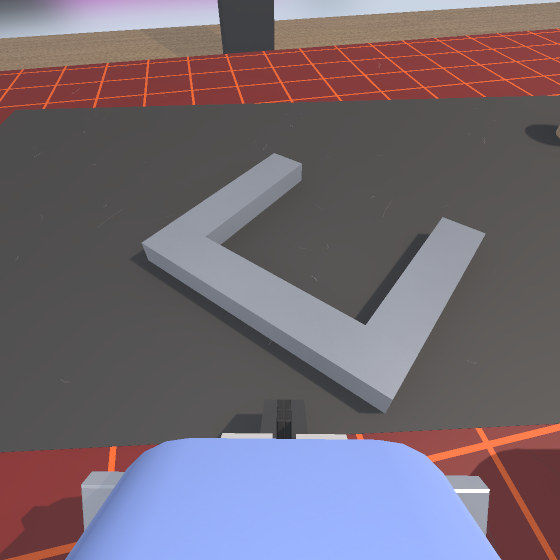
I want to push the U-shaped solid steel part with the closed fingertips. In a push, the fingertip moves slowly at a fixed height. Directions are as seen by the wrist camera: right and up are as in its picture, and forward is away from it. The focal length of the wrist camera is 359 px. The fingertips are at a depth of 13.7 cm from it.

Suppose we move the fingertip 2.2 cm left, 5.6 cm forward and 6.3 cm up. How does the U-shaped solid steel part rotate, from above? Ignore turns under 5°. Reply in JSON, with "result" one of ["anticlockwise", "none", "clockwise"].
{"result": "clockwise"}

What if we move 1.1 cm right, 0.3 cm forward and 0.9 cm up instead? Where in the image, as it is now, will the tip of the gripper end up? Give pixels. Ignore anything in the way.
[311, 394]
